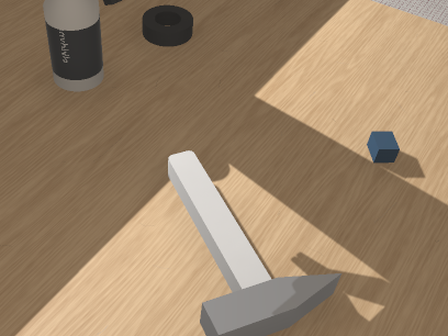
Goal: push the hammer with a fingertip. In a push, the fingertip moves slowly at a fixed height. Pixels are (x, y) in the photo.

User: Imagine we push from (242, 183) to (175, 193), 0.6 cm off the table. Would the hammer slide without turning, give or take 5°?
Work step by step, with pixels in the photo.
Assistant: In the photo, it goes mostly left.
The center of mass is at (257, 301). Projected to the push's height, it's at (256, 306).
The push's line passes above the center of mass.
Pushing left, above the center of mass, turns it counterclockwise.
Answer: No.
